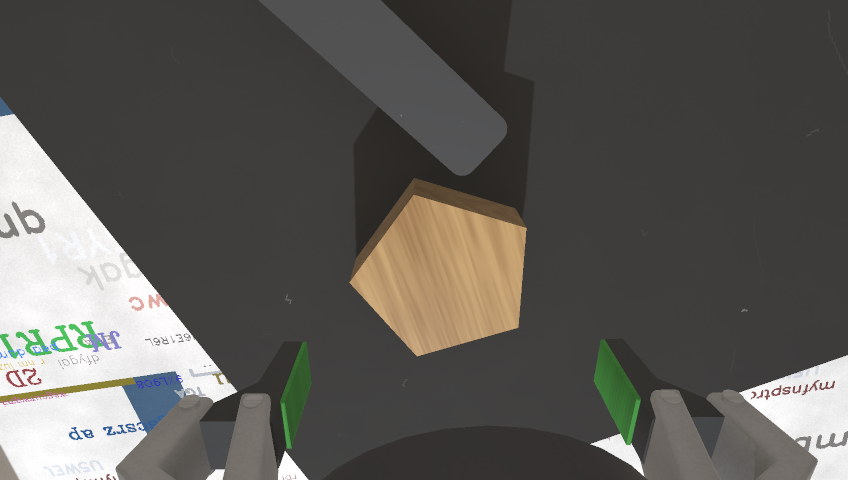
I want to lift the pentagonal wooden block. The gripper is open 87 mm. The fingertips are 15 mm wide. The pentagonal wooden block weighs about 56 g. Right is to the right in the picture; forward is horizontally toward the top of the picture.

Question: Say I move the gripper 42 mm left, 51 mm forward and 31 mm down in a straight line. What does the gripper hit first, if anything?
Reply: Nothing
